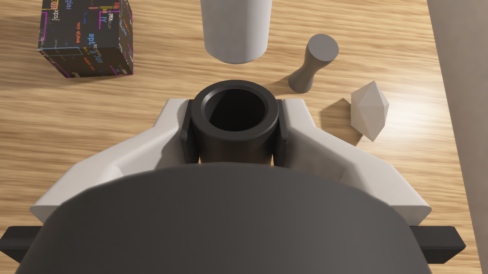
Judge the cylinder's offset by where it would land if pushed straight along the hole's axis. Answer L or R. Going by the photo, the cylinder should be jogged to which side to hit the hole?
L

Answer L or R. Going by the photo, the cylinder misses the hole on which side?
R

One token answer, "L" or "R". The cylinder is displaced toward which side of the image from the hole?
R

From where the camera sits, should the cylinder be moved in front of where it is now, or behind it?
in front

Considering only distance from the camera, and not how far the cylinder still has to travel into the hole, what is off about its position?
It is too far from the camera

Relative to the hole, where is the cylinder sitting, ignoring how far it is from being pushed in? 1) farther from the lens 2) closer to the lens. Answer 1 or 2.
1
